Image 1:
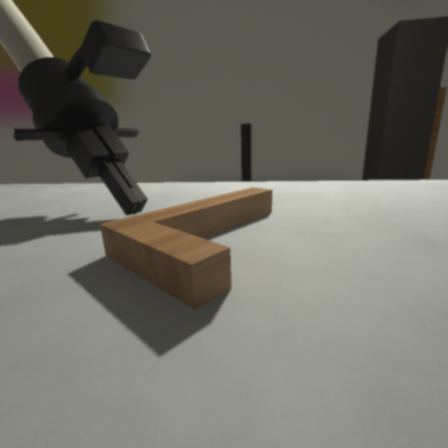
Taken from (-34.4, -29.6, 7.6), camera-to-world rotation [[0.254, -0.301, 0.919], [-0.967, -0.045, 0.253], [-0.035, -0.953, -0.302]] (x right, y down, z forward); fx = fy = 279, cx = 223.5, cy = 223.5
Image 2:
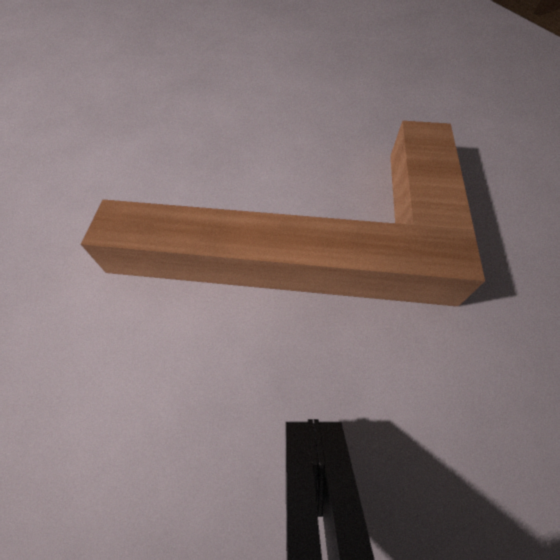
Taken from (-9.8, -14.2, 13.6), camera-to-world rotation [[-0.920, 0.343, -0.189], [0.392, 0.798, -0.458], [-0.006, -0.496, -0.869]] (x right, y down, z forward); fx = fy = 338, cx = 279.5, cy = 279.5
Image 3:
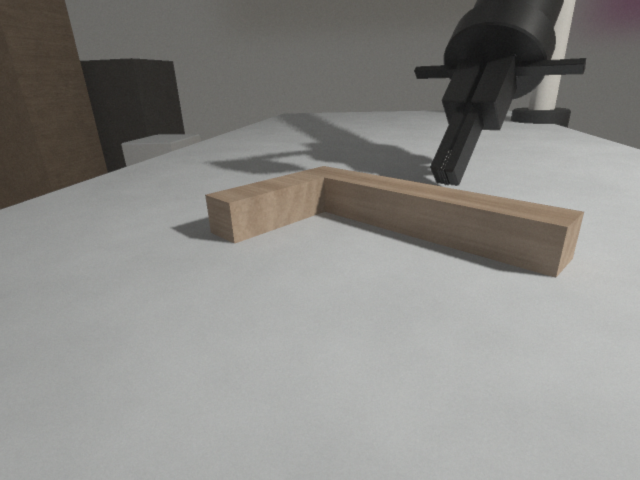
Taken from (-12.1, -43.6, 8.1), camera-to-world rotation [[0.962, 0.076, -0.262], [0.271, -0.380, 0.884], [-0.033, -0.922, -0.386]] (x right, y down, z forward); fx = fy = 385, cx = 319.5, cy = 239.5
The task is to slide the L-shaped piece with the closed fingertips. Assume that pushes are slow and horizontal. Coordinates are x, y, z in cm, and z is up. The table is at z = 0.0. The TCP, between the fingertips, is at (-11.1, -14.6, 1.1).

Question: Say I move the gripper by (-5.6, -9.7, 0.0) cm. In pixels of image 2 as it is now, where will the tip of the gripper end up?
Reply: (329, 194)

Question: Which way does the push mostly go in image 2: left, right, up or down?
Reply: up

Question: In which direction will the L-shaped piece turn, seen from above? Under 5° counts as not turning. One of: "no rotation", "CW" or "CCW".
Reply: no rotation

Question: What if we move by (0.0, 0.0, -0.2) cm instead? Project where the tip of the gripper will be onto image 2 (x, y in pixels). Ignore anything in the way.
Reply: (311, 443)
